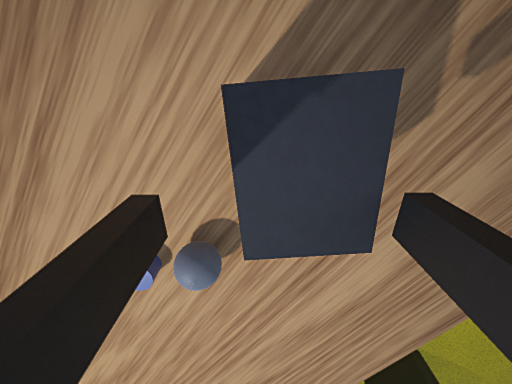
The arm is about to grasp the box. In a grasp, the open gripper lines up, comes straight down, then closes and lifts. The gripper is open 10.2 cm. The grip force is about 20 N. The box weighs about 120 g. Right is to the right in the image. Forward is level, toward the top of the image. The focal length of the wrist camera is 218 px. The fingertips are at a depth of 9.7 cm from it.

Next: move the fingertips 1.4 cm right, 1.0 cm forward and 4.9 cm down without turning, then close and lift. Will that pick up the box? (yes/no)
yes

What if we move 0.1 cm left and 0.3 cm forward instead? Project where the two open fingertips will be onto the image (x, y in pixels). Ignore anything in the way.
(160, 207) and (394, 206)

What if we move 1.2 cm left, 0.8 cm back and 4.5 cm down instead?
(175, 190) and (333, 188)

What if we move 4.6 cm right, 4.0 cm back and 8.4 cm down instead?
(263, 204) and (380, 204)

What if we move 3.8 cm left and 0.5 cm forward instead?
(77, 204) and (311, 203)

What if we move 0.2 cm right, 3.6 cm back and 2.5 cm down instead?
(194, 244) and (360, 243)

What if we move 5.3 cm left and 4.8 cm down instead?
(110, 176) and (268, 175)

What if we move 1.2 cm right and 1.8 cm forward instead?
(187, 177) and (436, 175)

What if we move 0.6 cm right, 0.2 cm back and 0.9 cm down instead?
(186, 209) and (396, 207)
